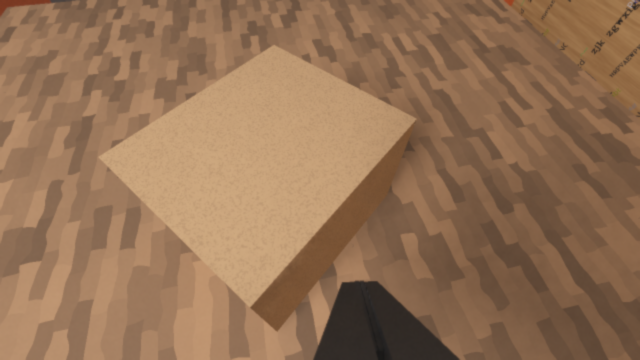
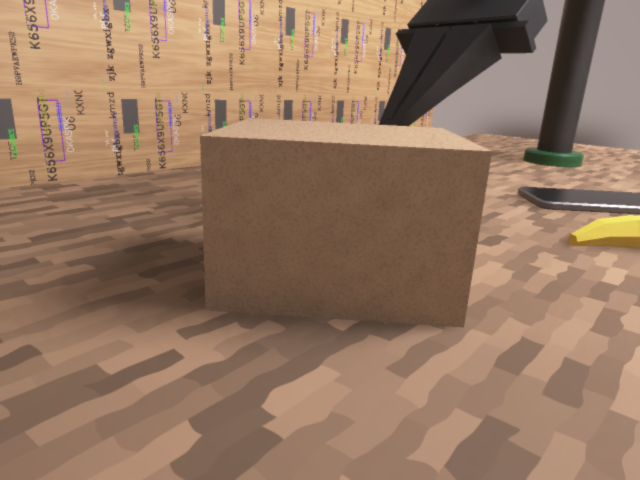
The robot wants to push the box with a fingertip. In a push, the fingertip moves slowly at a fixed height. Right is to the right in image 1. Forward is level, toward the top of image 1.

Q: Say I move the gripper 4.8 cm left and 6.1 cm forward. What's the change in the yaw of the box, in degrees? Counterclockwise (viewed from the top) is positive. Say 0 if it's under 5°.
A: -14

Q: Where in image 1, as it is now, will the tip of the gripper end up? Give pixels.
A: [258, 166]
